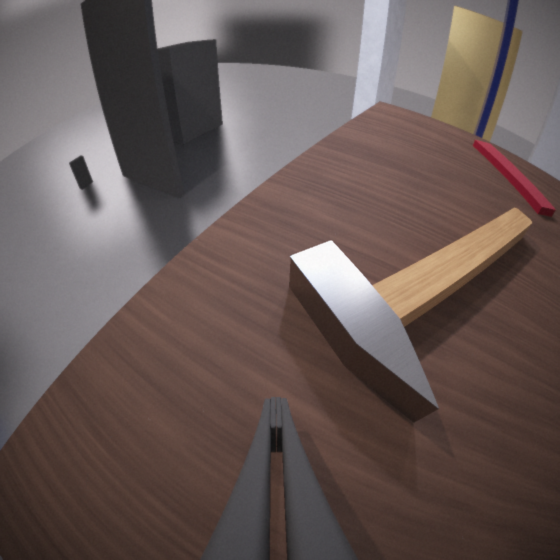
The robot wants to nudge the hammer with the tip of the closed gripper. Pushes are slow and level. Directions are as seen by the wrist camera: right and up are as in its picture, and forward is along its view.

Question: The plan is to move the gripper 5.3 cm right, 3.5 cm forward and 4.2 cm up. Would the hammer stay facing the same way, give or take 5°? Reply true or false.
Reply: true
